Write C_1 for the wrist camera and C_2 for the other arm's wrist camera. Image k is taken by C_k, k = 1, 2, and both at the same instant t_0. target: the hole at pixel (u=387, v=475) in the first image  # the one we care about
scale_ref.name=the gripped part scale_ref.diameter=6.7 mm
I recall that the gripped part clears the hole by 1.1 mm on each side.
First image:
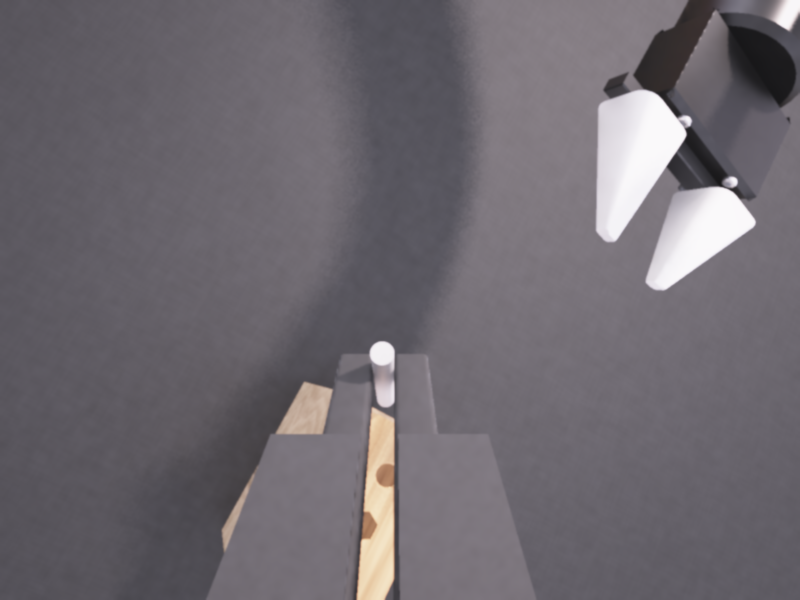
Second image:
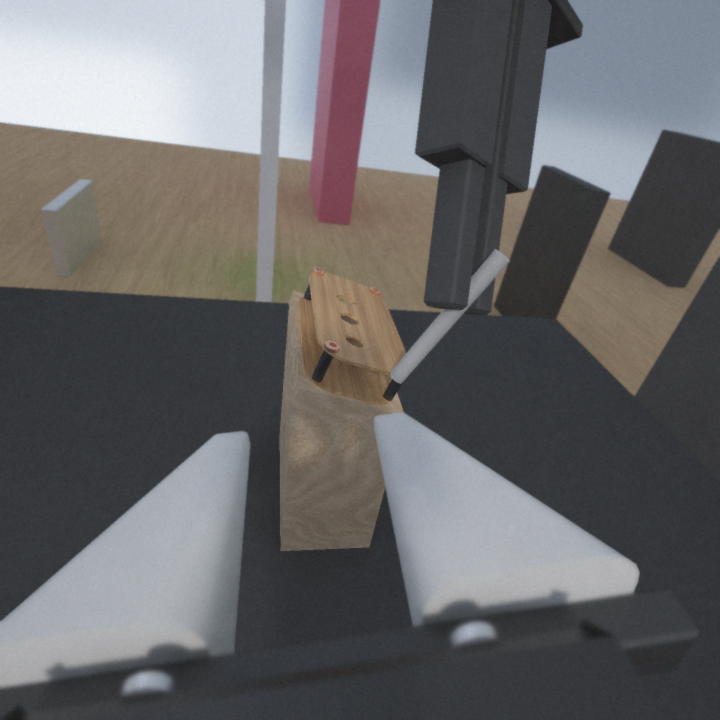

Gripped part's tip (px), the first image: (385,398)
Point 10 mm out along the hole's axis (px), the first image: (389,477)
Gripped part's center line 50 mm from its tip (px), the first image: (383,366)
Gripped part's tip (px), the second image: (396,377)
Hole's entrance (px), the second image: (355,340)
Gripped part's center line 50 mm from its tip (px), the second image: (474,287)
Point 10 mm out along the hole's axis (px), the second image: (364,322)
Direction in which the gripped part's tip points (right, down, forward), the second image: [-0.54, 0.69, 0.49]
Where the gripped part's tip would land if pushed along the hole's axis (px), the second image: (393,381)
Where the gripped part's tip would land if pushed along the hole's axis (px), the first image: (385,398)

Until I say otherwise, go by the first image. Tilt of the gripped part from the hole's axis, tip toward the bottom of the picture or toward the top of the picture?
Down

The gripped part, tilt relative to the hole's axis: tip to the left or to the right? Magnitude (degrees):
Right, 5 degrees

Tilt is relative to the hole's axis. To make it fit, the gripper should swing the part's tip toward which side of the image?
Left

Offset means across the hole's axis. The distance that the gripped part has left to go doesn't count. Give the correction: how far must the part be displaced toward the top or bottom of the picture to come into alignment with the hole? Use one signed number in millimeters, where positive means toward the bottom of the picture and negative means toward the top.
+29.1 mm

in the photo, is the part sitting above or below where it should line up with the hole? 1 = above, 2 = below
1

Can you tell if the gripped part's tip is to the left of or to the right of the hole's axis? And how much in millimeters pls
Left, 0.9 mm

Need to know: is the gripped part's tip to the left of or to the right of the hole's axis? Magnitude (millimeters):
Left, 0.9 mm

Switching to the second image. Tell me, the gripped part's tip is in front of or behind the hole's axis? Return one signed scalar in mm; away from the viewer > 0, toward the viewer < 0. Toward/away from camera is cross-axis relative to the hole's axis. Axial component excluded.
-17.3

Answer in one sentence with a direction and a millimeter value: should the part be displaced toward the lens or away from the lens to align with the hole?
It should be displaced 17.3 mm away from the lens.
